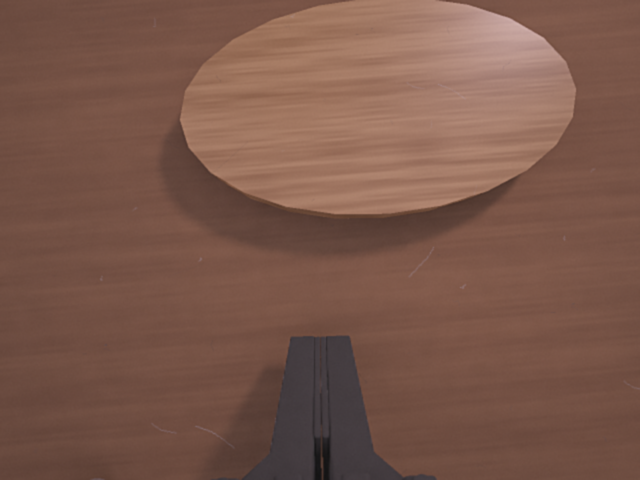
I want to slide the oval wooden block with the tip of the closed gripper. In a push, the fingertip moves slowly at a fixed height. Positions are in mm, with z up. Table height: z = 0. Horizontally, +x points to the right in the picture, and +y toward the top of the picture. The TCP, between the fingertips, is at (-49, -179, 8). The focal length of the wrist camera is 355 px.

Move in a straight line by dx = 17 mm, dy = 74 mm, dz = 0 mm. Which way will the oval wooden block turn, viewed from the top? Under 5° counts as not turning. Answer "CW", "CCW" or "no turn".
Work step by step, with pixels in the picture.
The push goes from (320, 360) to (363, 170).
In the picture, it goes mostly up.
The center of mass is at (375, 111).
The push's line passes through the center of mass.
Pushing up, through the center of mass, slides it with almost no turn.
Answer: no turn

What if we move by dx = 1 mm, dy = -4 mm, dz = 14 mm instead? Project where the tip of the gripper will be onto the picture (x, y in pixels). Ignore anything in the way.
(324, 385)
